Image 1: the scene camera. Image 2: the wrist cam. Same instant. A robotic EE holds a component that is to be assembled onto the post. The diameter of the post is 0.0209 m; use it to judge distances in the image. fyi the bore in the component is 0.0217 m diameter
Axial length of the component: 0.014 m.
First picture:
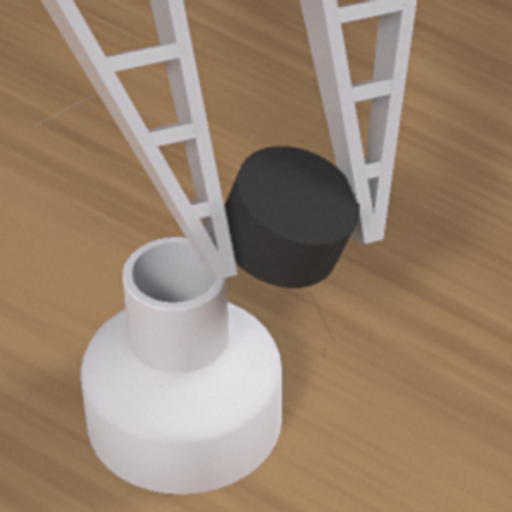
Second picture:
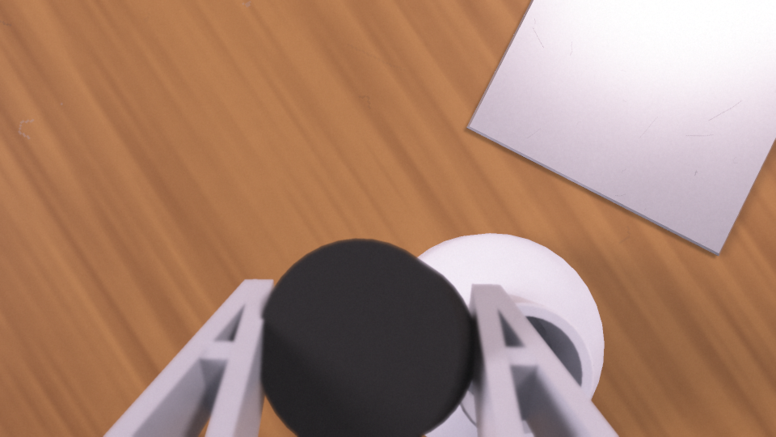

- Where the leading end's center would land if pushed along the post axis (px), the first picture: (278, 264)
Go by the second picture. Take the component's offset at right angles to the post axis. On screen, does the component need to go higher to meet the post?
No
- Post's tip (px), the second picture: (524, 374)
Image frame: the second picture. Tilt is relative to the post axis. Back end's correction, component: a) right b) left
a
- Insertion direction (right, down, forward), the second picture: [0.00, 0.04, 1.00]
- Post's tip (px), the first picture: (174, 272)
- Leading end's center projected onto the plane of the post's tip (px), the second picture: (385, 339)
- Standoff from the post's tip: 6.7 mm
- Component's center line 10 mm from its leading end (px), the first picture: (293, 206)
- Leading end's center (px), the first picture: (277, 239)
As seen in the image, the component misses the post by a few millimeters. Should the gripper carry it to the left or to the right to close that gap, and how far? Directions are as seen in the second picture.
To the right, 20.3 mm
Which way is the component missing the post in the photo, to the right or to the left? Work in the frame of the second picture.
It's missing it to the left.
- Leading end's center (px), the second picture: (385, 346)
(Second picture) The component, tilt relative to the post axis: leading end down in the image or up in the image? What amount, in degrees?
Down, 10 degrees
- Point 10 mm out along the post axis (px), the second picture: (539, 389)
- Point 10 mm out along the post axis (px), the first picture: (172, 235)
